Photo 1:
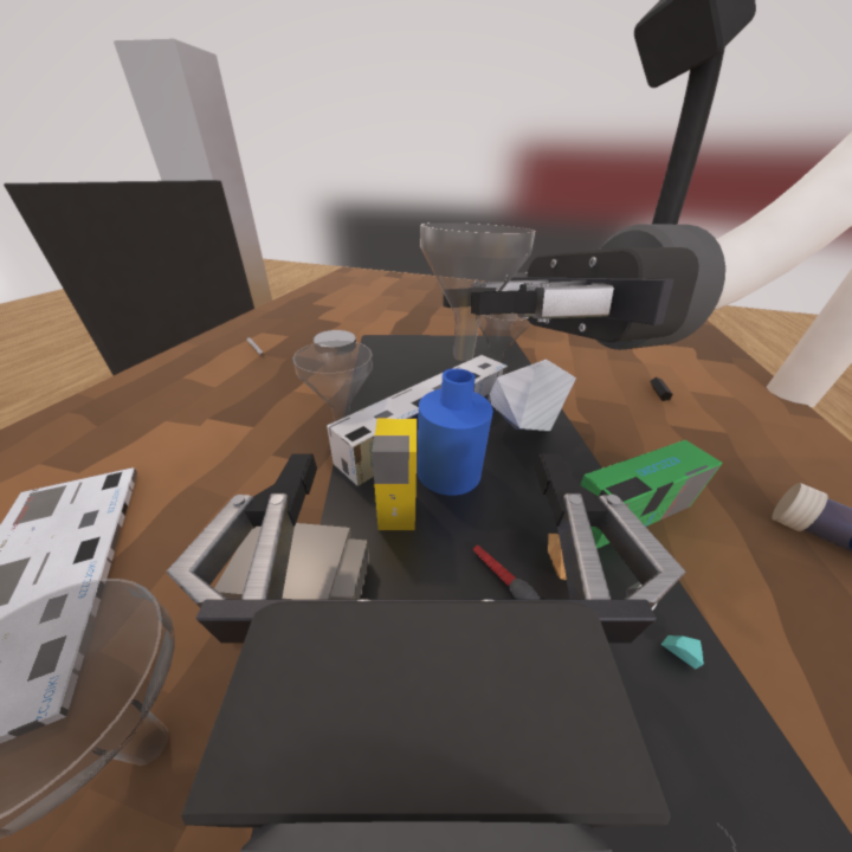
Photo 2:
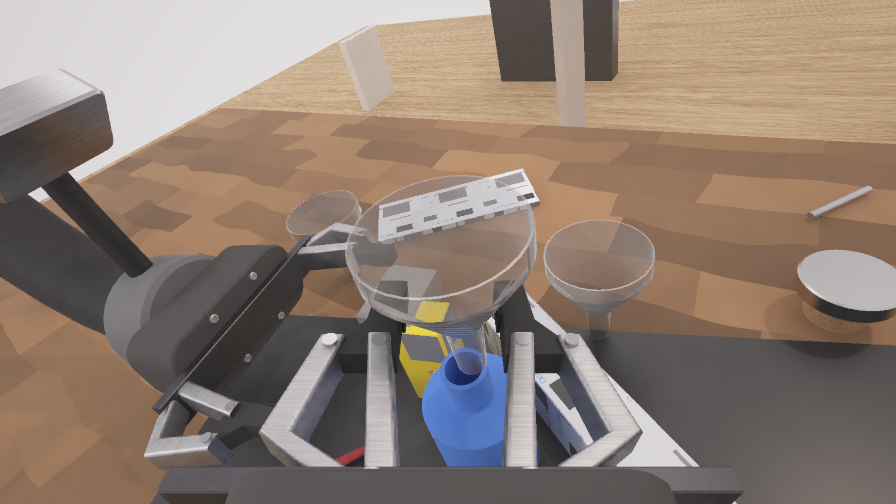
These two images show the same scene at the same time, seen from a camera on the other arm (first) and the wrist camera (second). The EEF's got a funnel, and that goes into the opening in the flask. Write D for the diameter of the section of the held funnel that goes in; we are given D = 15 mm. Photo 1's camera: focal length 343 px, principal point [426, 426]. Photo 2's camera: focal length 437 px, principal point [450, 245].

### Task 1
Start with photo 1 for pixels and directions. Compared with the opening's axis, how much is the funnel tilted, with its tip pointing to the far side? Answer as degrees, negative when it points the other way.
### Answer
-3

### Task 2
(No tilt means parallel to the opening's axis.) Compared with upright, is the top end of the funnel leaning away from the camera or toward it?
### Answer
away

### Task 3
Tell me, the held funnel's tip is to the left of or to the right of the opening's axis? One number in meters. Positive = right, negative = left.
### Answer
0.002

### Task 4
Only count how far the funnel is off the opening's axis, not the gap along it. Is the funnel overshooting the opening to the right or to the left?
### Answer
right

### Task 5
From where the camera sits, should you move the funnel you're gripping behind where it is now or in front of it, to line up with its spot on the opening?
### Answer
In front

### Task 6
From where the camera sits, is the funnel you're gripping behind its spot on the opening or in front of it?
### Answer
Behind

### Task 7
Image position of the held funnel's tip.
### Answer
[463, 357]

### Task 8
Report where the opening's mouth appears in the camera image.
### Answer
[458, 376]

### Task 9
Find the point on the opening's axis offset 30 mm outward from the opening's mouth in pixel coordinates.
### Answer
[463, 329]

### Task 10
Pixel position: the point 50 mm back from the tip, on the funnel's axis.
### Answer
[472, 270]

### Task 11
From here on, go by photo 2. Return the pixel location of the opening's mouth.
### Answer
[463, 368]

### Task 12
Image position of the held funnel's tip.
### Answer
[472, 361]

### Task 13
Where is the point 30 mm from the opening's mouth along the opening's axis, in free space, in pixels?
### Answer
[447, 323]

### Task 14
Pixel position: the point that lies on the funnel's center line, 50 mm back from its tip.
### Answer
[450, 275]

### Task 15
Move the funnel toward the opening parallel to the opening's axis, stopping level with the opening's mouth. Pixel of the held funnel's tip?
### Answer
[476, 375]

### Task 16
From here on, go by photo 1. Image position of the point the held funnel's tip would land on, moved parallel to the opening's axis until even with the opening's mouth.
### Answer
[461, 371]
